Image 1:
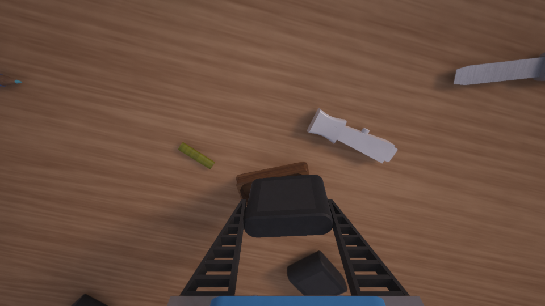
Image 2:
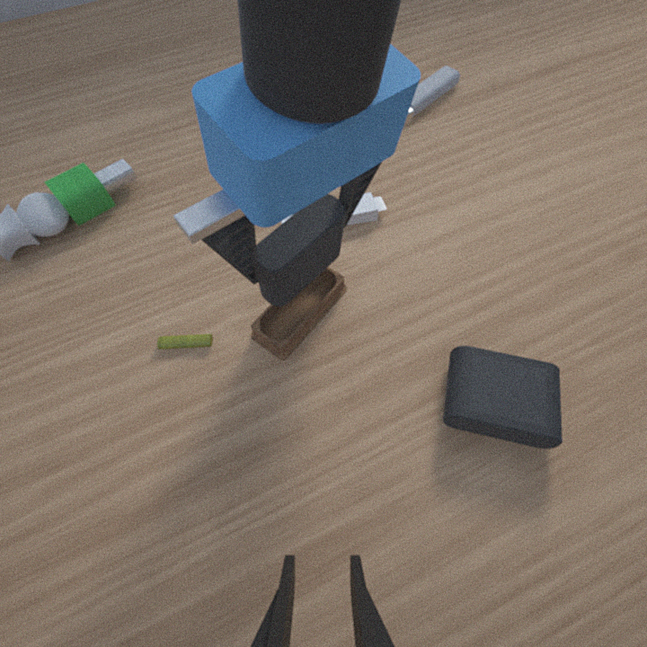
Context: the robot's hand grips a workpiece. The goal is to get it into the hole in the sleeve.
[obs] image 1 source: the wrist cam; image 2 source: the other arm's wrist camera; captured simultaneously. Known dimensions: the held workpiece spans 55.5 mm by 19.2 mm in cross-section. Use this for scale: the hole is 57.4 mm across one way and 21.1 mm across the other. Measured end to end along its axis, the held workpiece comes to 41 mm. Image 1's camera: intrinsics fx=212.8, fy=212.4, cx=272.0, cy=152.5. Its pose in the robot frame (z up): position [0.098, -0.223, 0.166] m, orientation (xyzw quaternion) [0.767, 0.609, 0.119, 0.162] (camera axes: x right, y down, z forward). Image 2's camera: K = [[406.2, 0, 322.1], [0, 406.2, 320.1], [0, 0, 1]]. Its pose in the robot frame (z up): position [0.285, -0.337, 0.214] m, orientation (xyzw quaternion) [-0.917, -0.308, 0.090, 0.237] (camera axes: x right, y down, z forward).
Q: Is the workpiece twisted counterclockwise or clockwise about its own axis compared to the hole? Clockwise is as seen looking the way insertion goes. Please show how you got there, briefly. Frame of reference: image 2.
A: Across its leading end, its midline runs from [268, 300] to [332, 243]
Matched to the hole, that would run from [271, 303] to [328, 240]
So it's rolled about 6° clockwise
Final answer: clockwise
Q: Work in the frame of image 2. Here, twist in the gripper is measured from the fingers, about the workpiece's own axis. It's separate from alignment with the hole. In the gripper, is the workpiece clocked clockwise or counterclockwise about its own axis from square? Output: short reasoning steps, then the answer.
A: Across its leading end, its midline runs from [268, 300] to [332, 243]
Square in the fingers, that would run from [264, 296] to [336, 247]
So it's rolled about 7° counterclockwise
Final answer: counterclockwise
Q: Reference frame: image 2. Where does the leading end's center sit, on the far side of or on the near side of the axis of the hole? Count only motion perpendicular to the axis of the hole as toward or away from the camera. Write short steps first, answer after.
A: Image 2: leading end at [301, 270], hole at [299, 301]
Image 1: leading end at [286, 185], hole at [273, 189]
Let g be the gap along the axis, d the offset away from image 2's camera, and s the offset to the right in image 2
s ≈ 3.4 mm
In image 2 it looks 17.2 mm out along the axis: 0.54 g + 0.84 d - 0.01 s = 17.2
In image 1 it looks -3.0 mm out along the axis: 0.54 g - 0.72 d + 0.44 s = -3.0
Solving: g = 10.2 mm, d = 13.9 mm
Final answer: far side
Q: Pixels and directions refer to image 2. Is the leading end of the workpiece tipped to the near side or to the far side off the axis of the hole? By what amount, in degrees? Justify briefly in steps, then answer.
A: If it were straight, the workpiece would be seen about 37° from end-on
It's seen about 29° from end-on
Its tail end leans 37 - 29 = 8° to the near side, so its leading end points to the far side
Final answer: far side, 8°
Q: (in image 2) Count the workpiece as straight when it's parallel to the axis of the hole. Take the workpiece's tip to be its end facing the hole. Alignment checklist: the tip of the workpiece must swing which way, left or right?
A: right
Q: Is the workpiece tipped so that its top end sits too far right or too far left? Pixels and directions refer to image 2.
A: right
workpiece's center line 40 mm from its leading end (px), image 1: [287, 226]
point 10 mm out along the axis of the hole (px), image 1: [273, 195]
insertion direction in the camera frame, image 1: [0.02, -0.39, 0.92]
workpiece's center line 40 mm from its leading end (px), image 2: [300, 230]
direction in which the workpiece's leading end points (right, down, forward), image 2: [-0.03, 0.38, 0.92]
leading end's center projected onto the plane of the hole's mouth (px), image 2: [302, 281]
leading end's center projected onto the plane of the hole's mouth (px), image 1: [286, 178]
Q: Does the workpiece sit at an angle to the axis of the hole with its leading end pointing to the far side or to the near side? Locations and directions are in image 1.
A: near side
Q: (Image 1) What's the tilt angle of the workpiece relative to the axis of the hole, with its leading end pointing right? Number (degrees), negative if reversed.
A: 2
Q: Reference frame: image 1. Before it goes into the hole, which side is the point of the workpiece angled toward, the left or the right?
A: It's angled toward the right.
